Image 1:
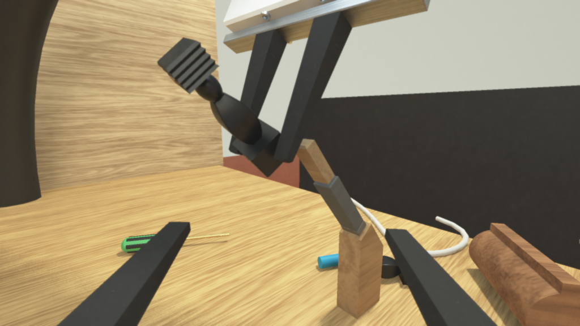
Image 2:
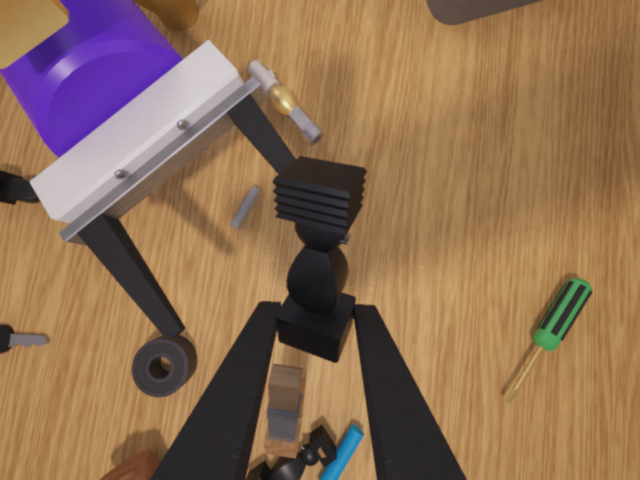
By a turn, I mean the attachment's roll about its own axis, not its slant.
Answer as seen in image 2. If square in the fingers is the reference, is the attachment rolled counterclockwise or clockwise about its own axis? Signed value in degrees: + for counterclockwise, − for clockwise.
-20
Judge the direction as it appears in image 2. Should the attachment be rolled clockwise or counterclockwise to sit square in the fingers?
Counterclockwise
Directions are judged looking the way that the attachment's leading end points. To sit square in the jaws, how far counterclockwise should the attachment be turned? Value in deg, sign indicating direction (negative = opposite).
20
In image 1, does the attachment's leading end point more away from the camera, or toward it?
Away
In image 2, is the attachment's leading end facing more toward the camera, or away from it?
Away
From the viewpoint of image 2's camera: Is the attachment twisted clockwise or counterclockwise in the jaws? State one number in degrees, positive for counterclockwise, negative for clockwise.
-20
